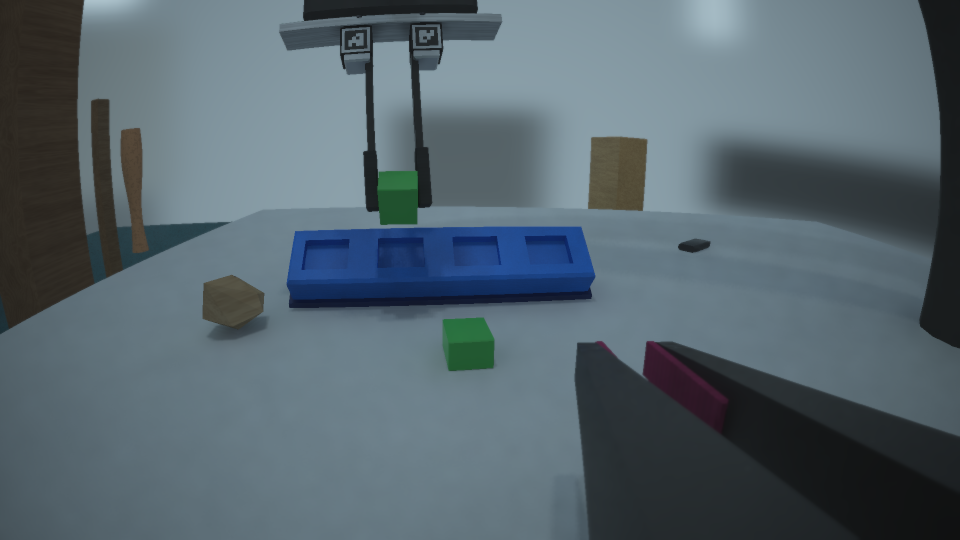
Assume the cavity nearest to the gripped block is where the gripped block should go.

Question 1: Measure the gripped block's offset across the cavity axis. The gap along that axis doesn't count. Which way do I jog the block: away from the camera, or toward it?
toward

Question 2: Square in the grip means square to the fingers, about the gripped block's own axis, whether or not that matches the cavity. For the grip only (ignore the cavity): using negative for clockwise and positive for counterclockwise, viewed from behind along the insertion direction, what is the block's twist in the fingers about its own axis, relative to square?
-4.1°
